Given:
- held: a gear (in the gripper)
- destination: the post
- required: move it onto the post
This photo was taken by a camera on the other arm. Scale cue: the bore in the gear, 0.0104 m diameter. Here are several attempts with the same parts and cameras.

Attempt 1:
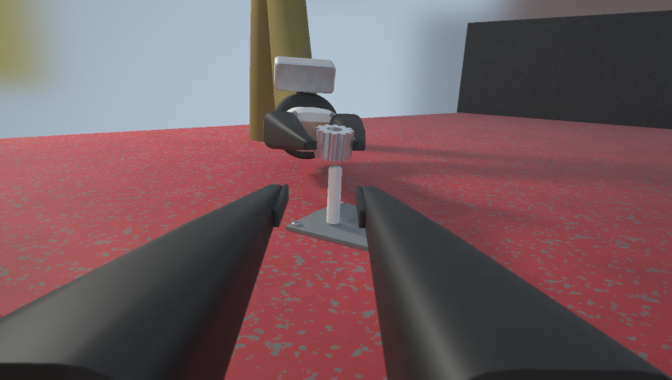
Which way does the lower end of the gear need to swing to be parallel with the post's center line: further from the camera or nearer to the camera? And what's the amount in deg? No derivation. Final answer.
nearer, 8 deg
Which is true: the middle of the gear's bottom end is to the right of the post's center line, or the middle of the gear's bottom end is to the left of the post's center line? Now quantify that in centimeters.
left, 0.2 cm
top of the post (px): x=335, y=165
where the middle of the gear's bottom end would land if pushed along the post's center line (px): x=332, y=166
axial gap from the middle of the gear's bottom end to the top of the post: 0.7 cm

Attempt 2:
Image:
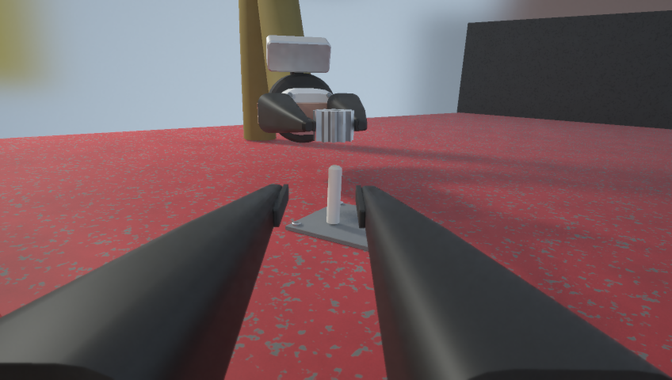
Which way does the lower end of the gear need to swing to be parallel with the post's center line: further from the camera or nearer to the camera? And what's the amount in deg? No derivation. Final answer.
nearer, 1 deg
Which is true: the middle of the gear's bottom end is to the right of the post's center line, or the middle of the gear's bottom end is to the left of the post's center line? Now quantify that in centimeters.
left, 0.2 cm
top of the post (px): x=335, y=165
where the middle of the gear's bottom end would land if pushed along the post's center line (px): x=332, y=169
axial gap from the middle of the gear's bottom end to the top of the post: 1.9 cm

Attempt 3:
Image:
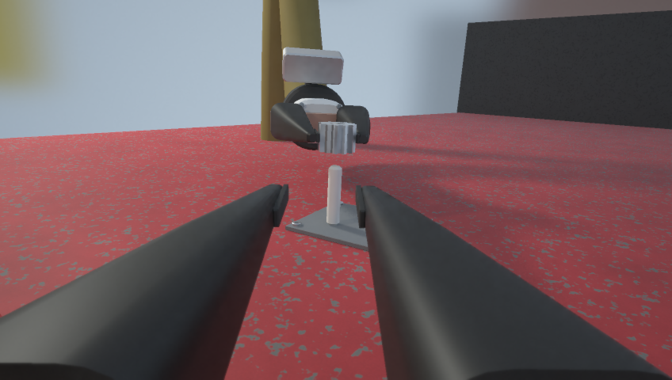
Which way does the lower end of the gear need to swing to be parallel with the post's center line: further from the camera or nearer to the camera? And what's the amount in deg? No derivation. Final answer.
0 deg
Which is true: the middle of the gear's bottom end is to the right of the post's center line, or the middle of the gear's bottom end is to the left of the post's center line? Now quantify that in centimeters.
0.0 cm
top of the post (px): x=335, y=165
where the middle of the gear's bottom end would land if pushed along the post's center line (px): x=335, y=165
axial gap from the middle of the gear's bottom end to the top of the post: 1.0 cm

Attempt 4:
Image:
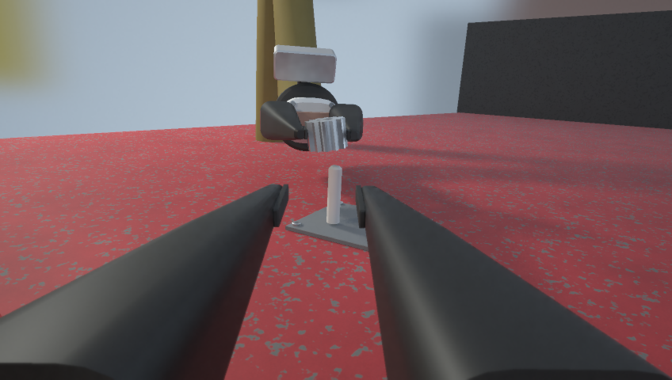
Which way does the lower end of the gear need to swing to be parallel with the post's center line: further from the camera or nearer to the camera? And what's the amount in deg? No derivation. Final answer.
nearer, 1 deg
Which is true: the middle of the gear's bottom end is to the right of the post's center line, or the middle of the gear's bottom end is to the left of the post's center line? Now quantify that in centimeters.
left, 0.5 cm
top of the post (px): x=335, y=165
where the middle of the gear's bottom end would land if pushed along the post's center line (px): x=327, y=169
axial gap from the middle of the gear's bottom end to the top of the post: 1.4 cm

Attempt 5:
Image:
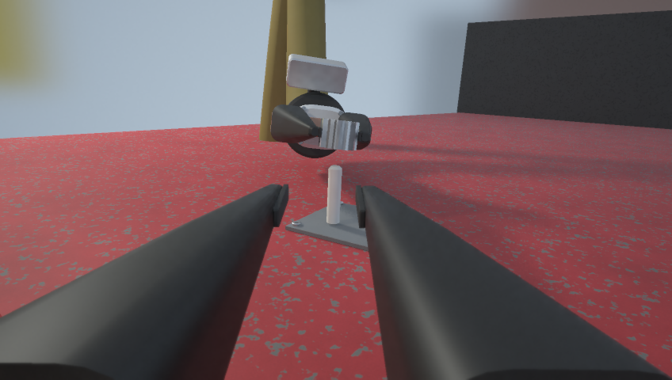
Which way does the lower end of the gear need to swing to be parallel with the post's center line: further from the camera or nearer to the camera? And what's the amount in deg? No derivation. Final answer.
further, 4 deg
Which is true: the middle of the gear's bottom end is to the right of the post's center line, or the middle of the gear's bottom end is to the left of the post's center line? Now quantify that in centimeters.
right, 0.1 cm
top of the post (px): x=335, y=165
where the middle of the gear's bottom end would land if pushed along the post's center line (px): x=336, y=166
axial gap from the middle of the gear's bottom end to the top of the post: 1.2 cm

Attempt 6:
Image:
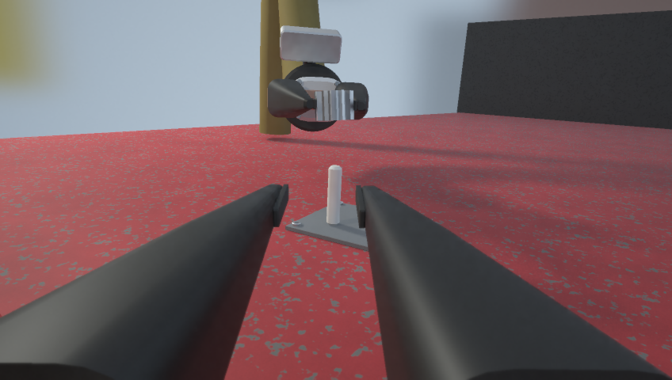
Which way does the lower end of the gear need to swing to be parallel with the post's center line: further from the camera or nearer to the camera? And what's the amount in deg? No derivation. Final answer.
further, 4 deg
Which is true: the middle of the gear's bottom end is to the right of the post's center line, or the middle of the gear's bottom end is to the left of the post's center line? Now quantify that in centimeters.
left, 0.2 cm
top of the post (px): x=335, y=165
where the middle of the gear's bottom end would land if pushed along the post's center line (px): x=332, y=165
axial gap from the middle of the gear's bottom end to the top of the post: 3.0 cm

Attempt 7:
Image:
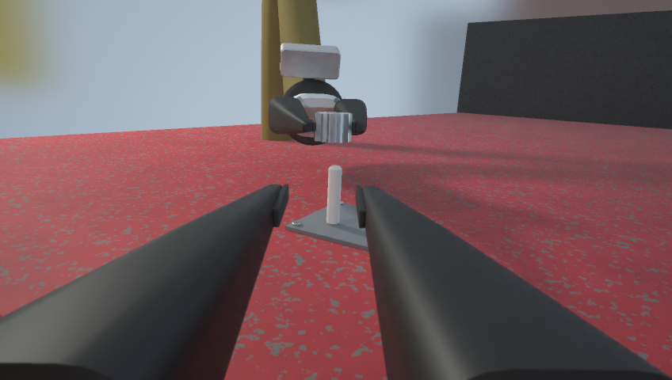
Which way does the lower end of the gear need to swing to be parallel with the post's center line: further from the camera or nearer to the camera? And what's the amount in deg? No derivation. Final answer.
further, 1 deg
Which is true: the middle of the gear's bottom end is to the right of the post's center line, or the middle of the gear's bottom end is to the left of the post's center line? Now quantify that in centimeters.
left, 0.3 cm
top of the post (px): x=335, y=165
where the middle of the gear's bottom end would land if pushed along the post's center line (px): x=331, y=164
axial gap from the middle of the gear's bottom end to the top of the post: 1.7 cm

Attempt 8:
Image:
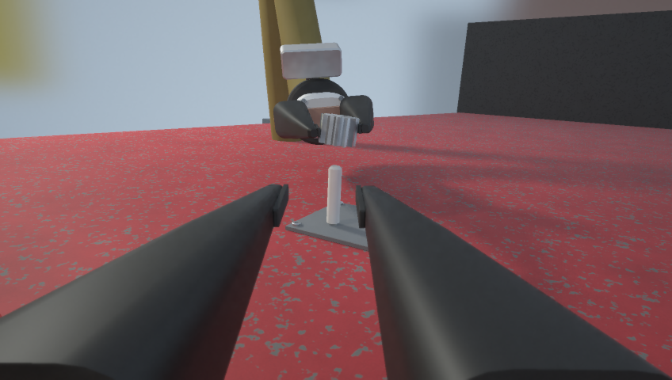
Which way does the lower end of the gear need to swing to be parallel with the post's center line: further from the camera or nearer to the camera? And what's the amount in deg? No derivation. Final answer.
0 deg
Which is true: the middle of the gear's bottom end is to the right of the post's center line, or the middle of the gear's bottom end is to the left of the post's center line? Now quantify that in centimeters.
0.0 cm
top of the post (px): x=335, y=165
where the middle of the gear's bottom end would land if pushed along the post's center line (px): x=335, y=165
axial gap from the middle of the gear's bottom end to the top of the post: 1.5 cm
